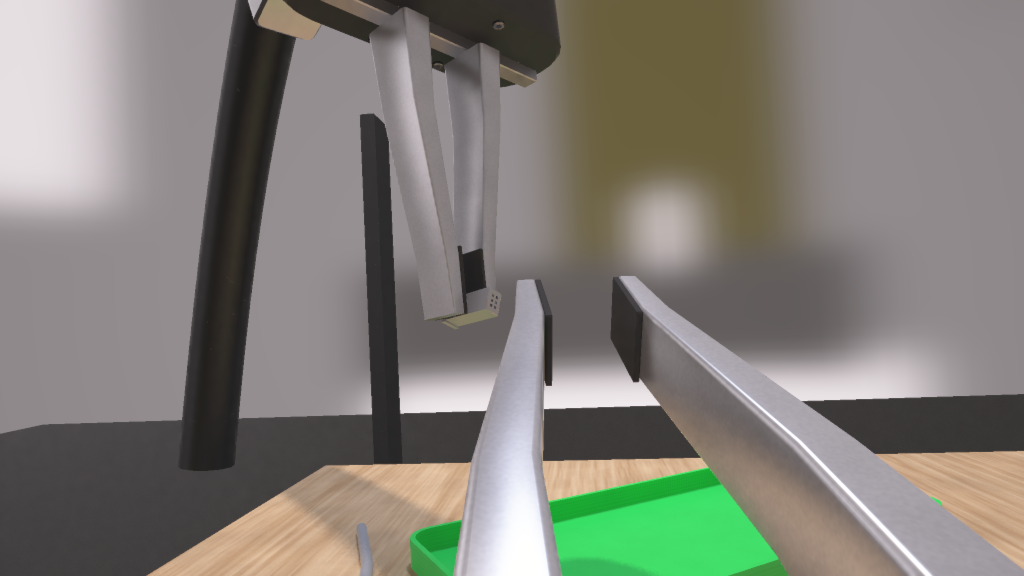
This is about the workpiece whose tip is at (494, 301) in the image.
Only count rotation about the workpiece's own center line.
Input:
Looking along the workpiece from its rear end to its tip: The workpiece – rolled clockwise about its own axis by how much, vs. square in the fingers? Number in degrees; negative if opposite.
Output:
-23
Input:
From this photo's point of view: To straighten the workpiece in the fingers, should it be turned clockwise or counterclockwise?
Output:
Counterclockwise
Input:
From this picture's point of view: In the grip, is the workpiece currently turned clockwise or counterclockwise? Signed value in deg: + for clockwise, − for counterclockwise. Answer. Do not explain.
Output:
23
